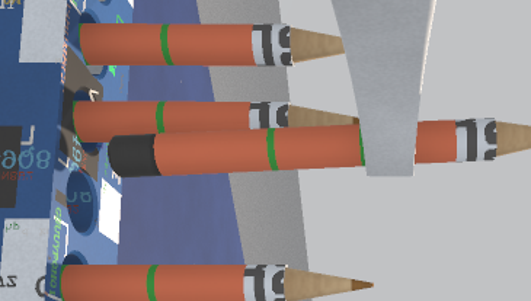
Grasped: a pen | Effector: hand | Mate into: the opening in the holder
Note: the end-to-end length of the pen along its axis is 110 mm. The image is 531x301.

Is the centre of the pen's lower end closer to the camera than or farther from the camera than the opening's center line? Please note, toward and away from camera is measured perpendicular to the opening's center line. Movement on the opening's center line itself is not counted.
closer
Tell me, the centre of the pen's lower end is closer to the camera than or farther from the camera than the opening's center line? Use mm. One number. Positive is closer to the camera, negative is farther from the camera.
2
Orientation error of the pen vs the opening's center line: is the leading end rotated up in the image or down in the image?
down
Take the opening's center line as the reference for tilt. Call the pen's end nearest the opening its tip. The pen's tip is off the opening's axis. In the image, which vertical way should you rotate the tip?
Up
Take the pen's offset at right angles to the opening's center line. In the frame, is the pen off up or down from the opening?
up
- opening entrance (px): (82,202)
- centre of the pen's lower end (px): (114,157)
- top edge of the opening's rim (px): (79,170)
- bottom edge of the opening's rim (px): (86,232)
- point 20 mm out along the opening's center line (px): (166,202)
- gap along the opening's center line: 9 mm
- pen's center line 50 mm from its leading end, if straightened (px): (327,157)
